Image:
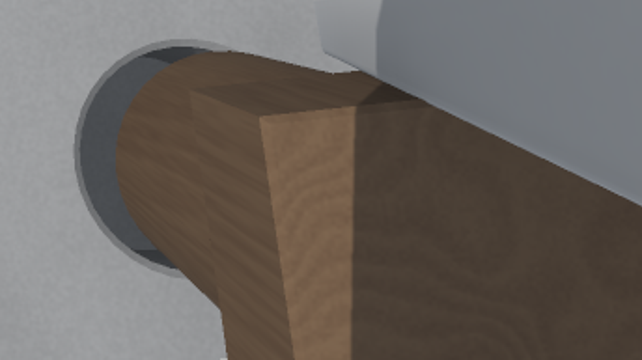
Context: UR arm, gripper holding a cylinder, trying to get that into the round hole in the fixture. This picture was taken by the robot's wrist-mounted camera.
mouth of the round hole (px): (191, 157)
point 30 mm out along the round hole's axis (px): (274, 165)
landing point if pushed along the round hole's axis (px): (198, 159)
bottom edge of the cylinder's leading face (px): (220, 274)
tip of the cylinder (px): (227, 162)
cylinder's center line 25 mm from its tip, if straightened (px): (306, 170)
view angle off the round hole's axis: 16°
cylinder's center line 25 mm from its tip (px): (299, 201)
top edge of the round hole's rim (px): (195, 46)
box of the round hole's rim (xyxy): [81, 46, 303, 272]

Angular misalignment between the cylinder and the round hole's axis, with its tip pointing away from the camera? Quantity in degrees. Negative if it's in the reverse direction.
1

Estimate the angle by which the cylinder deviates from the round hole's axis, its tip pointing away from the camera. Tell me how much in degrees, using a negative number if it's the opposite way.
1

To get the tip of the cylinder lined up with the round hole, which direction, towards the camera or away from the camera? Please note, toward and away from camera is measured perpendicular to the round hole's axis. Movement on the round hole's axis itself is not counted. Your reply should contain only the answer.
towards

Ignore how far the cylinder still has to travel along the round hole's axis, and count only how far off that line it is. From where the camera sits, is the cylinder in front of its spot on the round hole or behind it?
behind
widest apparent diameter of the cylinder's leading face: 229 px
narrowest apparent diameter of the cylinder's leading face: 219 px

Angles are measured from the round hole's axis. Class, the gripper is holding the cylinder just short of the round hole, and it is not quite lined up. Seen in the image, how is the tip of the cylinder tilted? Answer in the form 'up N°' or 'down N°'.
up 7°

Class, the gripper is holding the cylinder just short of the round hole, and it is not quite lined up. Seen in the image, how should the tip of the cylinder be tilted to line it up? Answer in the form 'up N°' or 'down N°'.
down 7°
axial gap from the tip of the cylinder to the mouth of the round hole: 12 mm
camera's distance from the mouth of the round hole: 17.6 cm
